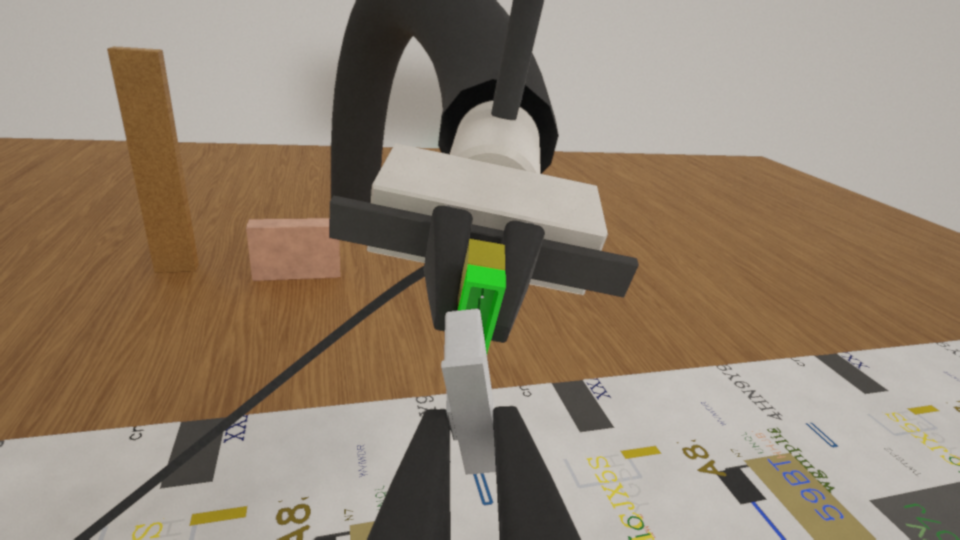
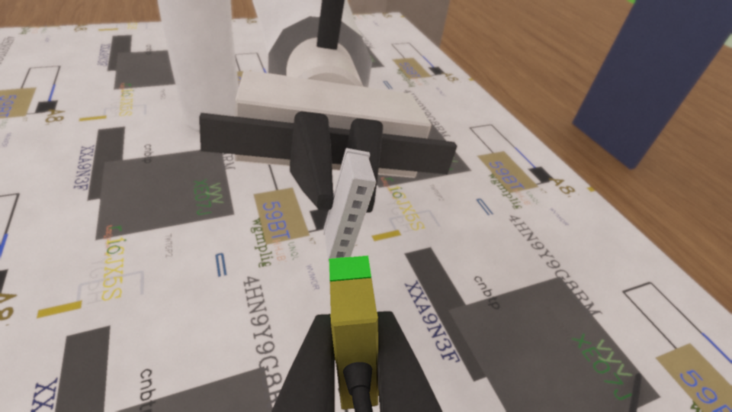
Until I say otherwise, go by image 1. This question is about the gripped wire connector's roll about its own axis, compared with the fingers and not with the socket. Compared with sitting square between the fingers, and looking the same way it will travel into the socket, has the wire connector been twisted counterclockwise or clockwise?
counterclockwise
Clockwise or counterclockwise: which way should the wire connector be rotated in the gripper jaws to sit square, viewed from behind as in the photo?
Clockwise
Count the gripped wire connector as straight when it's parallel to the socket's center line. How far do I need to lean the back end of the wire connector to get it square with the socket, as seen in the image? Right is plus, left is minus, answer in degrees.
-3°
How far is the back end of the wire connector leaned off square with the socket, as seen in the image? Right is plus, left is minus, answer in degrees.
3°
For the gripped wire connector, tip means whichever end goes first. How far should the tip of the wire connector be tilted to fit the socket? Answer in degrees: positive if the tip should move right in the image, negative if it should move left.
+3°
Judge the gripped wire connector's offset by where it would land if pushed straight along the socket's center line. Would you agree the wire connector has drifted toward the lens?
Yes
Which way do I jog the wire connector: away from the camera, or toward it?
away
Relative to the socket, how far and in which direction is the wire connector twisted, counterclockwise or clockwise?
It's twisted 17° counterclockwise.
